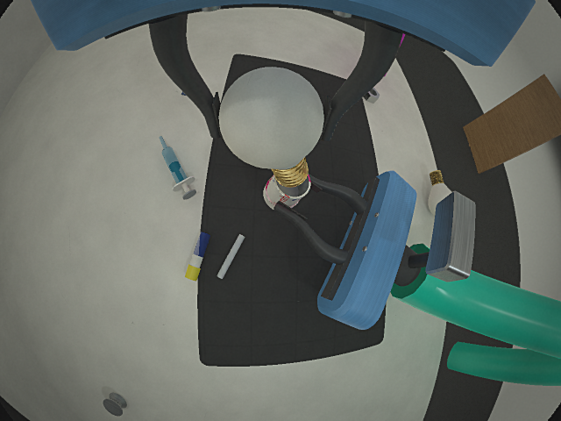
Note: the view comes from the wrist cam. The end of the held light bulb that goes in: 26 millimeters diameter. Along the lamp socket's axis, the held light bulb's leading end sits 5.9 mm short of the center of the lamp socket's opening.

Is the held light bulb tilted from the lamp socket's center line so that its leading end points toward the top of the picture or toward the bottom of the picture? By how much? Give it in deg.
8 degrees down
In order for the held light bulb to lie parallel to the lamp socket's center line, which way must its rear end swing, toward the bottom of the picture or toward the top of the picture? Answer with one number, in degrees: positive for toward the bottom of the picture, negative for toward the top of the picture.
8
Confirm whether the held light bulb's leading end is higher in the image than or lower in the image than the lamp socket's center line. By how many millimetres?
3.0 mm higher
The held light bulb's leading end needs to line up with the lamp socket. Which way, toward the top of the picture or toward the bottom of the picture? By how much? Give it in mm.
3.0 mm down
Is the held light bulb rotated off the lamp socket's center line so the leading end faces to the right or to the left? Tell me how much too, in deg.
28 degrees right
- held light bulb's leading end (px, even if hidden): (291, 173)
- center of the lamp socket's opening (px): (292, 180)
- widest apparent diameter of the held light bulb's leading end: 31 px
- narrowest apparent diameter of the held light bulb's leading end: 26 px
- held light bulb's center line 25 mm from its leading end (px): (284, 154)
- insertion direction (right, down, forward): [-0.25, 0.23, 0.94]
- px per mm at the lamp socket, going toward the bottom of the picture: 1.2
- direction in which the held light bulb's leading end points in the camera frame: [0.23, 0.37, 0.90]
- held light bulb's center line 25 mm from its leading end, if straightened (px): (303, 158)
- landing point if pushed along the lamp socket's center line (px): (289, 176)
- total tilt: 29 degrees
